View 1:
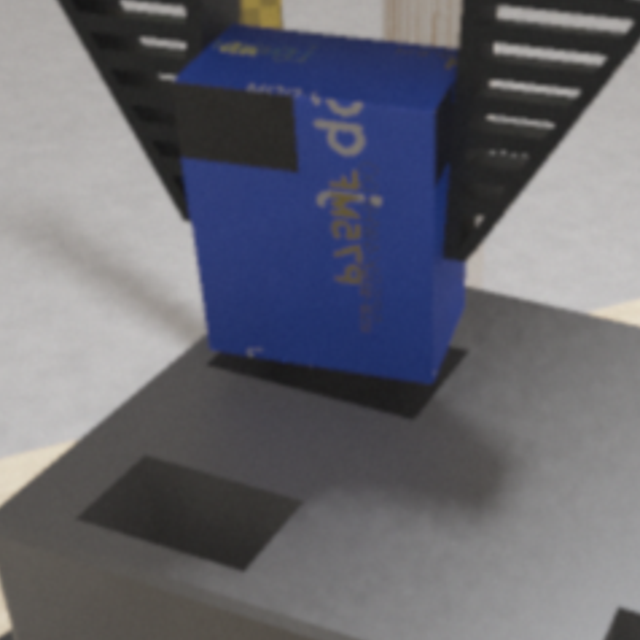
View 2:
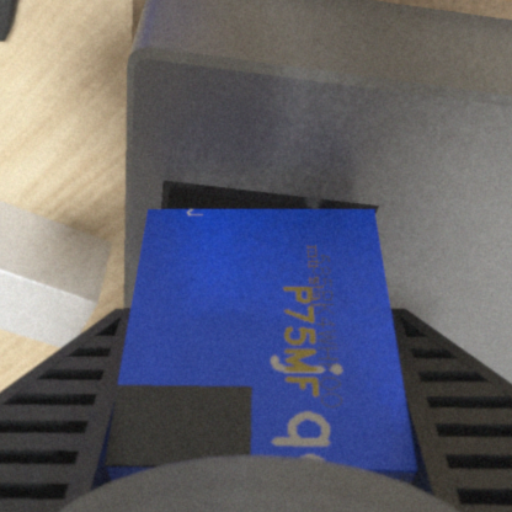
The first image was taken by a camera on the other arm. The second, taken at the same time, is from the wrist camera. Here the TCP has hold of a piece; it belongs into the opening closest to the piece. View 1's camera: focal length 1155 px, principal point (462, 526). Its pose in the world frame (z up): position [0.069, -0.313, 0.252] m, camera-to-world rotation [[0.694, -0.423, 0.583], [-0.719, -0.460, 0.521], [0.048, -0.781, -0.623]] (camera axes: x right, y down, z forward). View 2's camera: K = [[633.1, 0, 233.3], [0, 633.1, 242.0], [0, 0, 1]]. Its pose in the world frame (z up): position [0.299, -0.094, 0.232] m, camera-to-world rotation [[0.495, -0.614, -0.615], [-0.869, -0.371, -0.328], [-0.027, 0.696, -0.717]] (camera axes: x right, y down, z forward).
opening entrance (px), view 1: (339, 357)
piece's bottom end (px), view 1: (341, 328)
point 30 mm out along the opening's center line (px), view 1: (337, 225)
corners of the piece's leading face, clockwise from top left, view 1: (259, 278), (465, 307), (432, 384), (209, 350)
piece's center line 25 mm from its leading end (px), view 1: (335, 219)
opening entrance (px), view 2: (261, 242)
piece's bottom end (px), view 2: (260, 255)
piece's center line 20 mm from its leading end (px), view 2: (259, 328)
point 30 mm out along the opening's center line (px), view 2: (261, 346)
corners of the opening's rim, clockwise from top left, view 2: (162, 180), (379, 205), (344, 295), (156, 275)
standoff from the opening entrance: 6.0 mm
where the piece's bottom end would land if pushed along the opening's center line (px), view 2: (260, 236)
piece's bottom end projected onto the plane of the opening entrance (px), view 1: (341, 353)
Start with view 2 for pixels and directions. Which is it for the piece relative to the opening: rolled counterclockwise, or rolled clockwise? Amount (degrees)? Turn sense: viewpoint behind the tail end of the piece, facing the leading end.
counterclockwise, 9°
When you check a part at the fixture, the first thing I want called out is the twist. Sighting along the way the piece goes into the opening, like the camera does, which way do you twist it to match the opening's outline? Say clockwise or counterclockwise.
clockwise
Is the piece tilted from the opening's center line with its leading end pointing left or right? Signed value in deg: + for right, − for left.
0
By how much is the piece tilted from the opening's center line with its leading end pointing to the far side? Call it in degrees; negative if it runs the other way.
-4
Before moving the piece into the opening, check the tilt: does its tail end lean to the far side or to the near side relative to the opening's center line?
far side
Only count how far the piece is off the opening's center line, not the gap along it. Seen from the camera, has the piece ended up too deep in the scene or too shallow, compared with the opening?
Too shallow
